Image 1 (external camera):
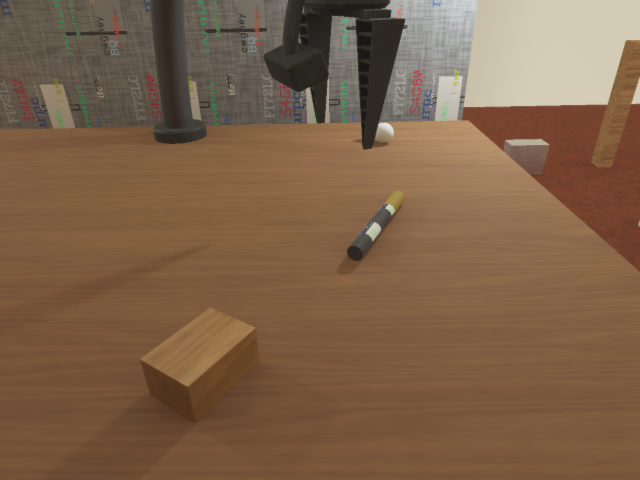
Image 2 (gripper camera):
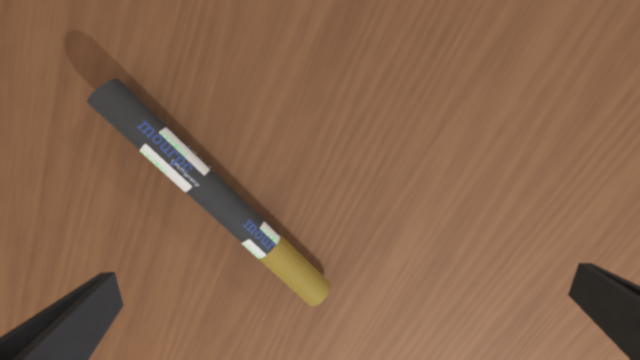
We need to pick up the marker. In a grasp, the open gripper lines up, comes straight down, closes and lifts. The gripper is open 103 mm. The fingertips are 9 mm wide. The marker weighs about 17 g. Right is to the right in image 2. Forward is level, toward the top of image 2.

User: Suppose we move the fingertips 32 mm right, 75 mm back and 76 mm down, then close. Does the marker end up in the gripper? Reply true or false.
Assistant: false

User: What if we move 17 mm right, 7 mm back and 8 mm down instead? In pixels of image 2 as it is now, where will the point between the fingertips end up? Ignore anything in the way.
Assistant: [414, 285]
